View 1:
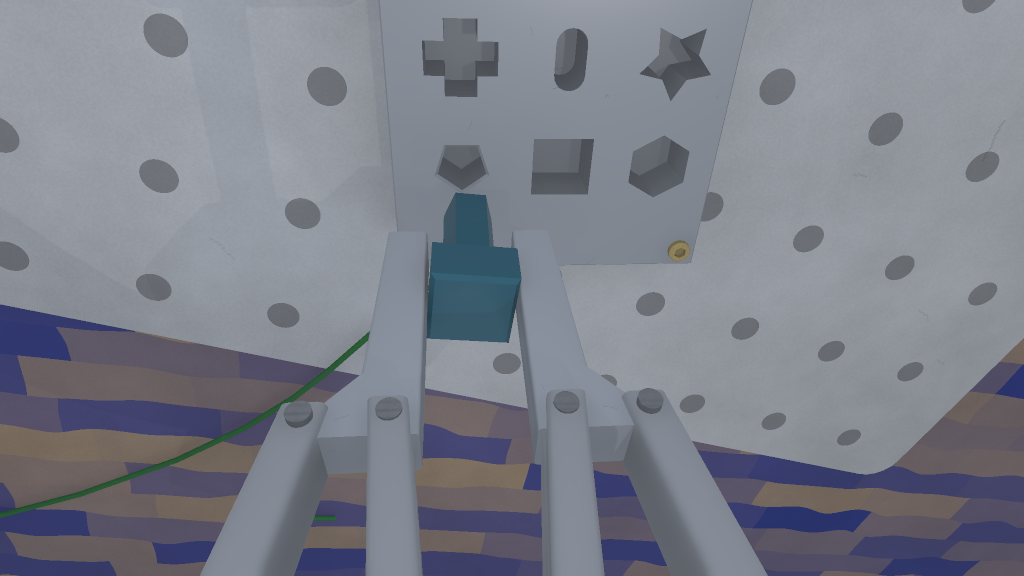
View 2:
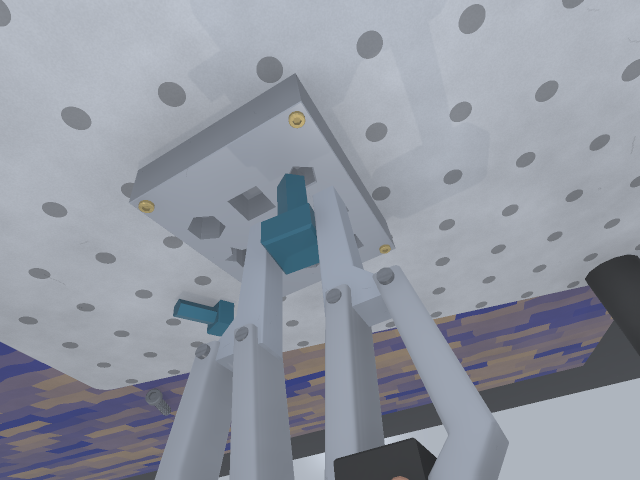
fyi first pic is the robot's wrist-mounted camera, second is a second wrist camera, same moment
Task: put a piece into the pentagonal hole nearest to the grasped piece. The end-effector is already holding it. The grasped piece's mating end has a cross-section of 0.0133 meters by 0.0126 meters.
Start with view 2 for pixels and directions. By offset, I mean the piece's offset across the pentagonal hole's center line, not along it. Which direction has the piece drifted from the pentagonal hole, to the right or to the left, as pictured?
It has drifted to the left.
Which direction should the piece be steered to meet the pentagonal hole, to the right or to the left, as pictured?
It should be steered to the right.
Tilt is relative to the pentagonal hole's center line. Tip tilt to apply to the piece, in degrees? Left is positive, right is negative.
+2°
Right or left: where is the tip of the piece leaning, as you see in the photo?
right
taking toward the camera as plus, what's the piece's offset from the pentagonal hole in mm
+6.6 mm
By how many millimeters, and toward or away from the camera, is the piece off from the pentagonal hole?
6.6 mm toward the camera.
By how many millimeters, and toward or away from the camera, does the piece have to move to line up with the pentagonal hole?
6.6 mm away from the camera.
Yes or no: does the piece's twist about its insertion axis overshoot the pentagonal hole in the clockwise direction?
Yes
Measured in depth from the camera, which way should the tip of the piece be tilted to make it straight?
Toward the camera
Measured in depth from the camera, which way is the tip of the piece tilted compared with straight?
Away from the camera
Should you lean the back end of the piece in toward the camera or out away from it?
away
